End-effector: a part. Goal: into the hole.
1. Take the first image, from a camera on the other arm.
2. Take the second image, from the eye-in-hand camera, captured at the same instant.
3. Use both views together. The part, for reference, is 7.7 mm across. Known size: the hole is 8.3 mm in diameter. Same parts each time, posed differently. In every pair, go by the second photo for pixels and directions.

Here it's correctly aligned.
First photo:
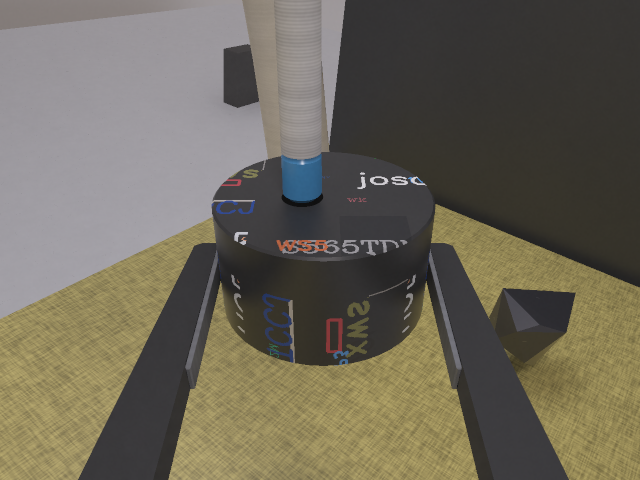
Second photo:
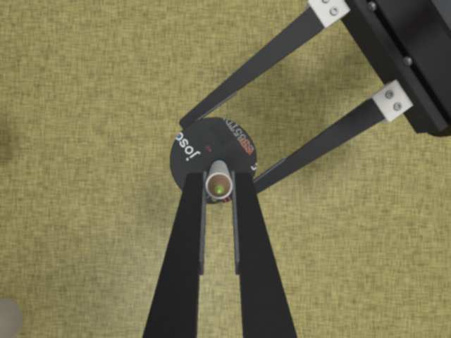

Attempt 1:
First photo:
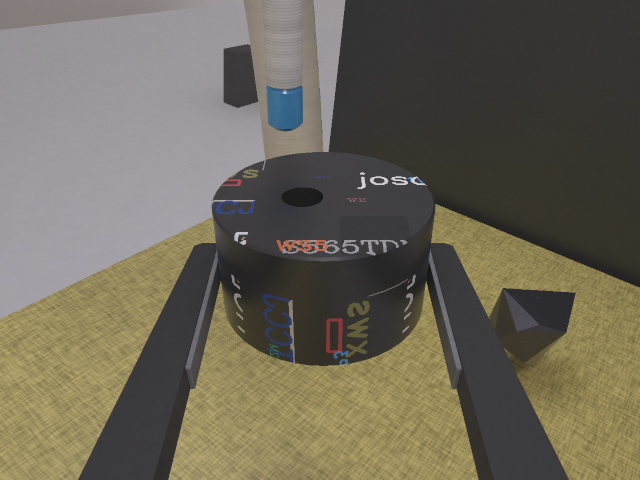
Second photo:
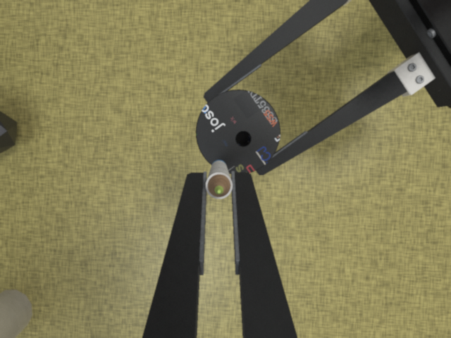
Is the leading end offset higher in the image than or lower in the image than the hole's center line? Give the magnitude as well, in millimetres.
14 mm lower
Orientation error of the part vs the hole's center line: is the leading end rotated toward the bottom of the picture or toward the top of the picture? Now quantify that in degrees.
2 degrees down
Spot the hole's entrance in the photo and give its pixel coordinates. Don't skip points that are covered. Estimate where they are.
(243, 138)
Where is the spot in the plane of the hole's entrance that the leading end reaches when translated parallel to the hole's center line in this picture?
(219, 165)

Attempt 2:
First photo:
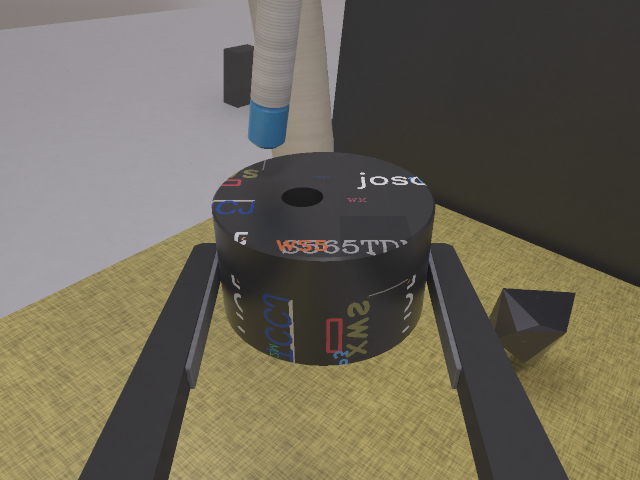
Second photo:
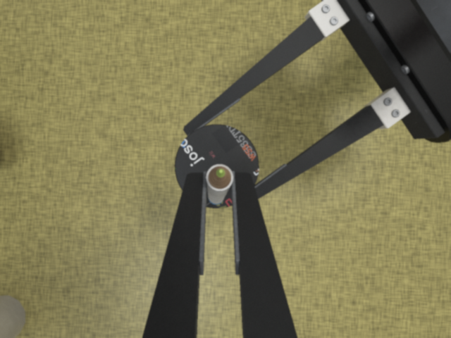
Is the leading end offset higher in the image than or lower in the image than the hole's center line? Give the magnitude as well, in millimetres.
12 mm lower
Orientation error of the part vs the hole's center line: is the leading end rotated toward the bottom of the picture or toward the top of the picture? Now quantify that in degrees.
12 degrees down
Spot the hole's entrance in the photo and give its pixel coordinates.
(222, 172)
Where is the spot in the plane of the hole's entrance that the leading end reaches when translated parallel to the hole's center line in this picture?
(216, 195)

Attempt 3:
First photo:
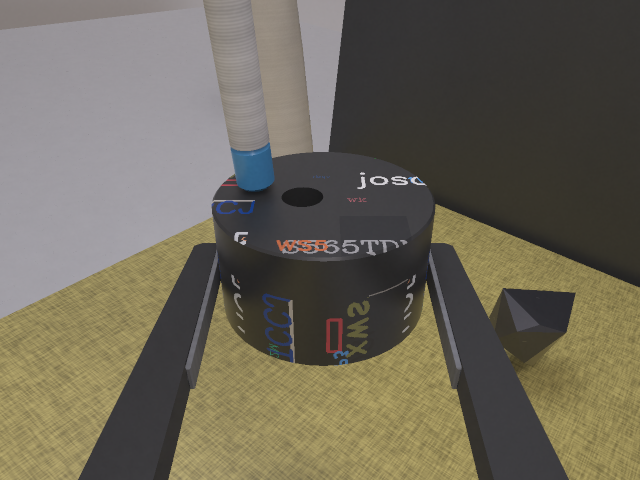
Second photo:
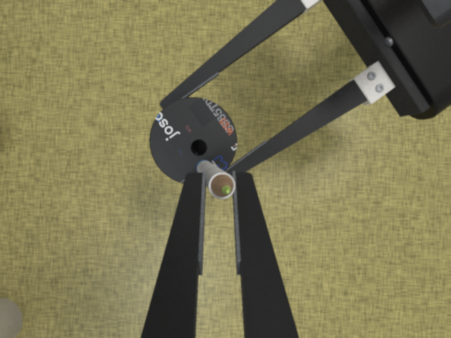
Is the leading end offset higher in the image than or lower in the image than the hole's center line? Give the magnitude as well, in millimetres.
10 mm lower
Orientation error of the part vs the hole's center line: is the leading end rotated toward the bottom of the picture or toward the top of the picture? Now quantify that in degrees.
0 degrees
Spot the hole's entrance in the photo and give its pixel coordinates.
(198, 147)
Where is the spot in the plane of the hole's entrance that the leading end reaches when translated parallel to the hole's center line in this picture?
(203, 167)
